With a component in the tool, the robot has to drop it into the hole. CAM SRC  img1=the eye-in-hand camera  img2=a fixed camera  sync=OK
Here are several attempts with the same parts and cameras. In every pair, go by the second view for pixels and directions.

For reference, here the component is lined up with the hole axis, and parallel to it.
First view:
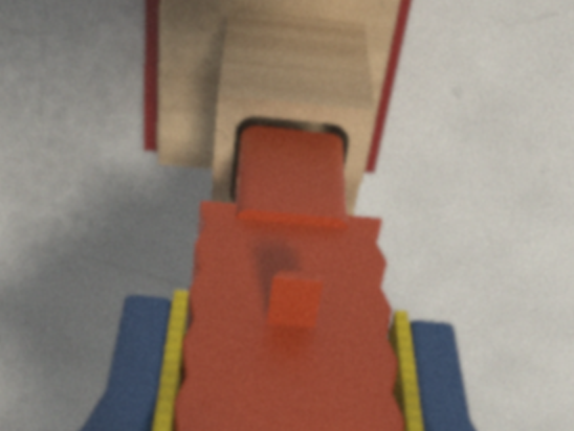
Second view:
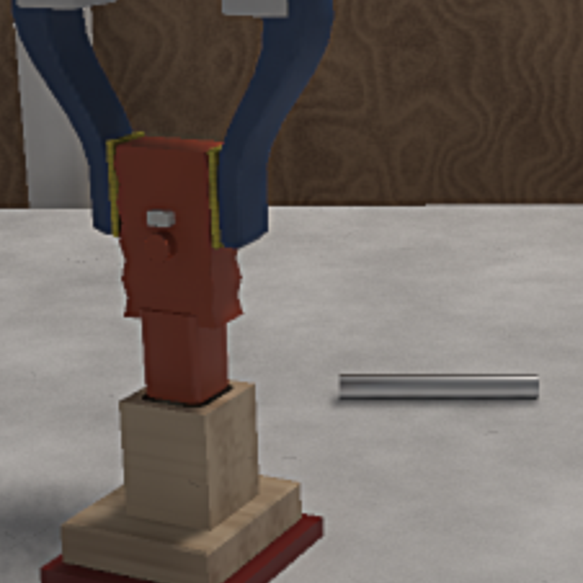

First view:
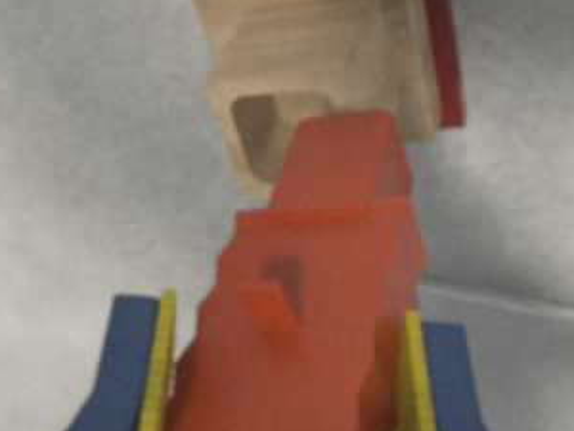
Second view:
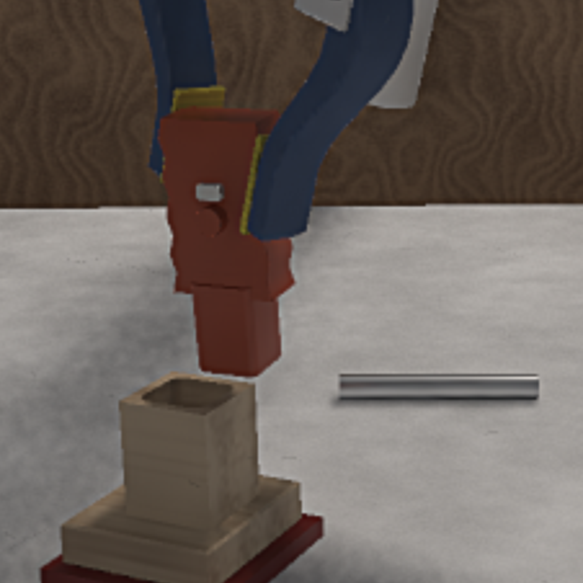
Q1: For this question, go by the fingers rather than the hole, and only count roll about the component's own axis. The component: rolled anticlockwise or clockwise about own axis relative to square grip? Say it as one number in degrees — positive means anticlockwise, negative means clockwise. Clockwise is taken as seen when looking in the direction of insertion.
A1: 25.5
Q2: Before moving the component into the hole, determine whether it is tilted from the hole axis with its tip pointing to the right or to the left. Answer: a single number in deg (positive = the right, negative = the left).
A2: 2.3
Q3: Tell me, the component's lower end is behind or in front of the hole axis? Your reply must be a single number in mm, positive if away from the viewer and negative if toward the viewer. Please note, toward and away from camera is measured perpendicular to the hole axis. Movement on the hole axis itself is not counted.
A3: -6
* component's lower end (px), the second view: [241, 363]
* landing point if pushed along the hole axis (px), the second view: [242, 397]
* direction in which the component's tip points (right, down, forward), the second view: [0.05, 0.93, 0.36]

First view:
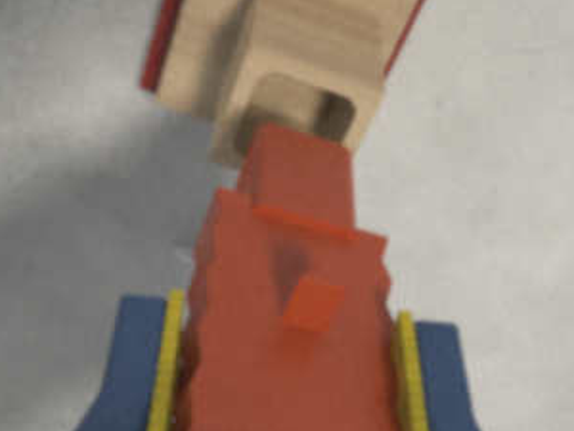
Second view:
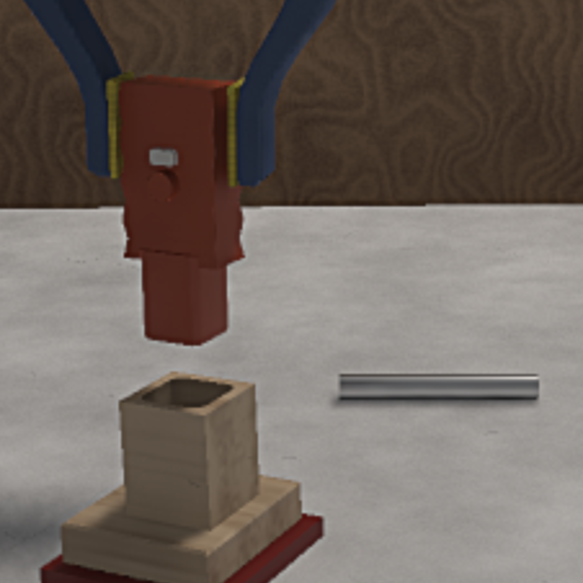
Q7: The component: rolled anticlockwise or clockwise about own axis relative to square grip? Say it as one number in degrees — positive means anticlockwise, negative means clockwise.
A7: -12.9
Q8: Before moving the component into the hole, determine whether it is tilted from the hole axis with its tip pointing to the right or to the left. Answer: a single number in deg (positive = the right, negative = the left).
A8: -1.2
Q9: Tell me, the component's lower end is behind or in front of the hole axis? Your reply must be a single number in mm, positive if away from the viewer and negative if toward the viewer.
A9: 1
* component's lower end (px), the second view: [186, 334]
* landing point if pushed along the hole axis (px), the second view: [189, 391]
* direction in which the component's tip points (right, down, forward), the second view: [0.00, 0.95, 0.31]

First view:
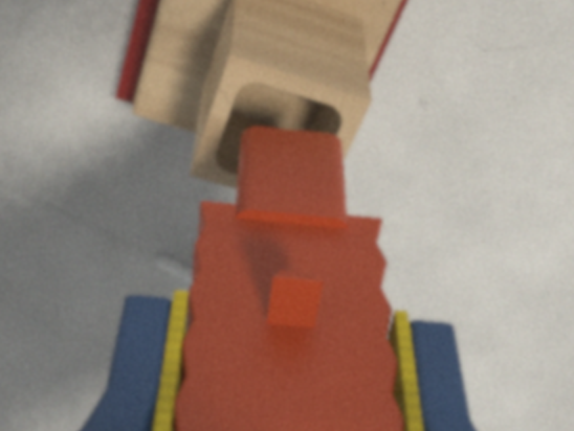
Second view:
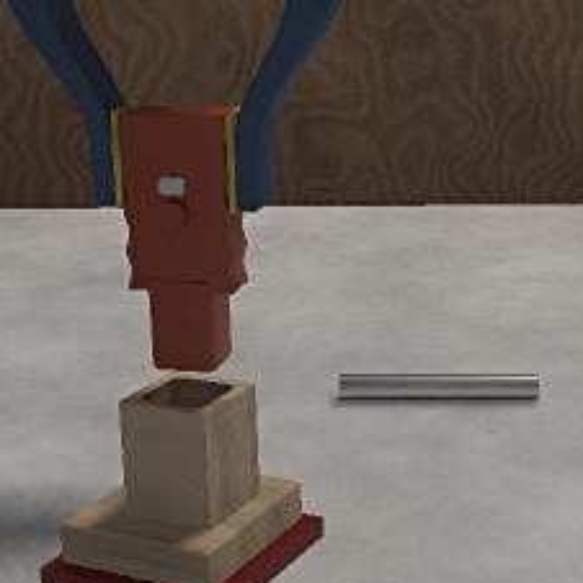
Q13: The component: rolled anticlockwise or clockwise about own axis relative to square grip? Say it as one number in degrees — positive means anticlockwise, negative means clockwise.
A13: 0.0
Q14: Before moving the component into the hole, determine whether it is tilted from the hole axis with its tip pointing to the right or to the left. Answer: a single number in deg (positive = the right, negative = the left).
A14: 0.0
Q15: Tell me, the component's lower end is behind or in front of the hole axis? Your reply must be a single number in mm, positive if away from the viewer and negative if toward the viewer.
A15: -1
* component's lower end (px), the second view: [193, 361]
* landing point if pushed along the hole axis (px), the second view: [194, 393]
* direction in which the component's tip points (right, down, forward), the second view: [0.02, 0.95, 0.30]

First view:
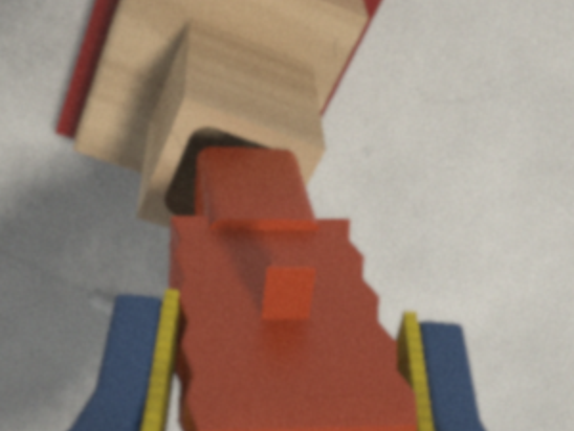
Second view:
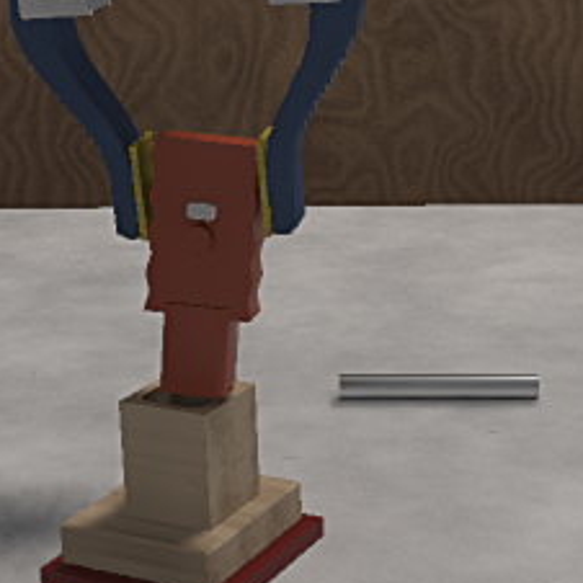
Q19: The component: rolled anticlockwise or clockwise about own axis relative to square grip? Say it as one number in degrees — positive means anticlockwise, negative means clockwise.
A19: 0.5
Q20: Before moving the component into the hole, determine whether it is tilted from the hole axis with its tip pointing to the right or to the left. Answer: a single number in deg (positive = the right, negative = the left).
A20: -6.1
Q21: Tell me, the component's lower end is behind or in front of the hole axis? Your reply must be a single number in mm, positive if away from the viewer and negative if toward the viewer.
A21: -1
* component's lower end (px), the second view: [198, 386]
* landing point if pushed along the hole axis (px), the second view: [198, 392]
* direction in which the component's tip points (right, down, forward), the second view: [-0.08, 0.97, 0.25]
